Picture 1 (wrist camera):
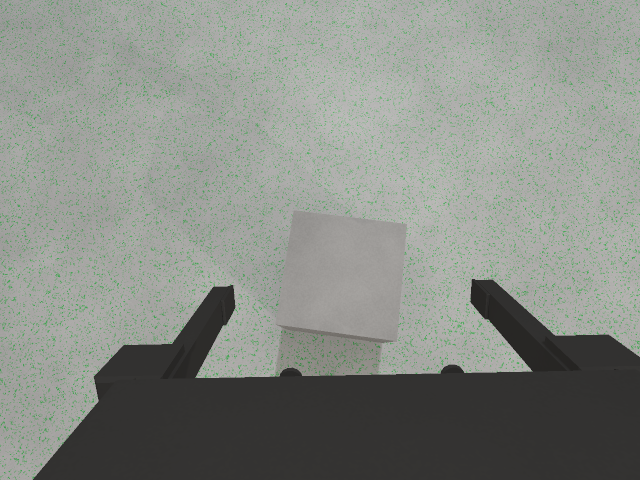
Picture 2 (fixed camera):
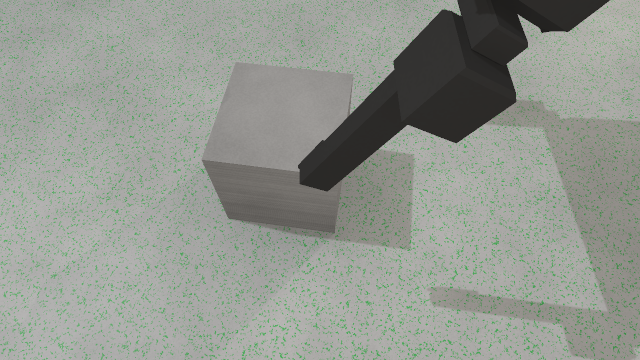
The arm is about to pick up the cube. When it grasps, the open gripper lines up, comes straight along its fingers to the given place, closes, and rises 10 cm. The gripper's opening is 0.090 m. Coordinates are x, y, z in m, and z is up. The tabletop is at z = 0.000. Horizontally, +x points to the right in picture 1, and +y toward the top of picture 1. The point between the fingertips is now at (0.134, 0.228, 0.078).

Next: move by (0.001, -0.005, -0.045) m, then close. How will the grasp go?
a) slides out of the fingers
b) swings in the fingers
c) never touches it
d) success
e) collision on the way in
d

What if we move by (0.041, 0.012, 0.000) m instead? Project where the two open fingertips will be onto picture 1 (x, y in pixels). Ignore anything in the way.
(341, 265) and (575, 259)

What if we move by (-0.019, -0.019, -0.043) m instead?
(212, 347) and (402, 343)

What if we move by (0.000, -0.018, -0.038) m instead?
(251, 345) and (447, 341)

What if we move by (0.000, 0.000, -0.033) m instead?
(251, 305) and (447, 300)

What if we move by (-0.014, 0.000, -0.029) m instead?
(218, 304) and (417, 299)

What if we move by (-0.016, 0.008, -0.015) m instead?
(207, 280) and (419, 275)

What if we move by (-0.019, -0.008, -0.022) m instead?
(201, 322) and (409, 317)

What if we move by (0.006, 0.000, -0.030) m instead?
(263, 304) and (462, 299)
